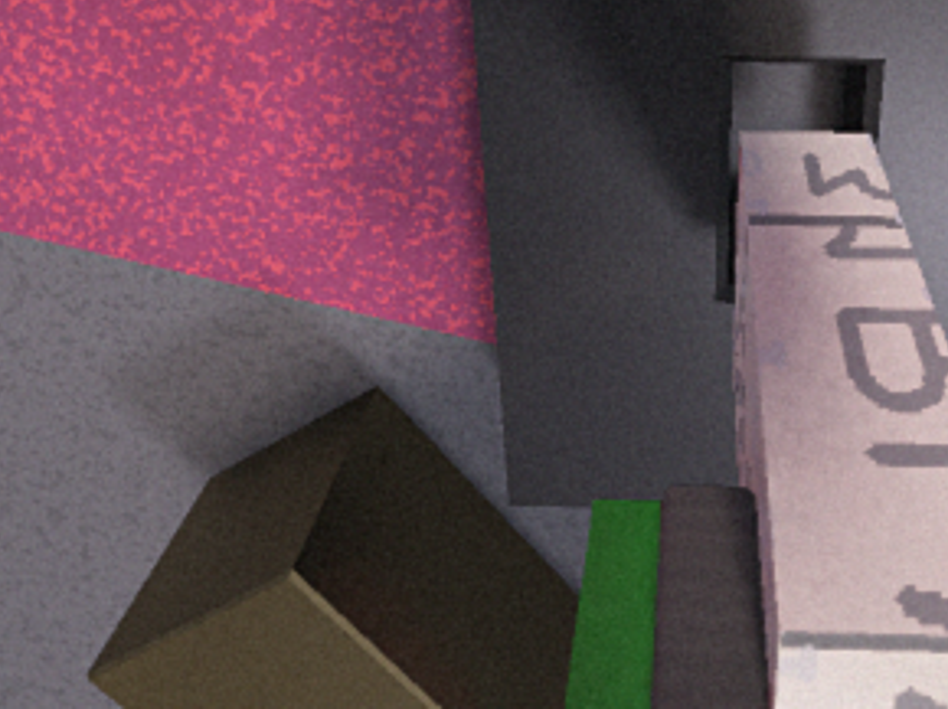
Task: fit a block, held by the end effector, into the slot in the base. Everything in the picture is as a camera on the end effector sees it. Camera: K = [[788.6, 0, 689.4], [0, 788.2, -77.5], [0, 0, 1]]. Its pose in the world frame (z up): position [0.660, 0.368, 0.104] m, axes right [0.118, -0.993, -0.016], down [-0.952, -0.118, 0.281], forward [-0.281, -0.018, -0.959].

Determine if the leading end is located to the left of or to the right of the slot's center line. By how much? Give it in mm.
Left, 1.1 mm
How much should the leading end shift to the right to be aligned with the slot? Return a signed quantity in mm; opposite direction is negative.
1.1
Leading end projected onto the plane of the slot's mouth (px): (787, 187)
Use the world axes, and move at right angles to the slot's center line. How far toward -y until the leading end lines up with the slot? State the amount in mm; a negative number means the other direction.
1.0
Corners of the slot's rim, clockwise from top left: (733, 68), (870, 70), (852, 295), (727, 292)
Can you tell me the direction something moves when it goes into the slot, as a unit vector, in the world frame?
[0.00, 0.00, -1.00]
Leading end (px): (797, 250)
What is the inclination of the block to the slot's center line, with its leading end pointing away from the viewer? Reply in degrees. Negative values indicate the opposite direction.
0
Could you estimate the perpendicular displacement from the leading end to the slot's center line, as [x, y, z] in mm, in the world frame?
[0.2, -1.0, 0.0]
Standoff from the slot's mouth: 11.8 mm
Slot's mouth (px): (795, 186)
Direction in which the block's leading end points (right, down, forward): [0.02, -0.28, 0.96]
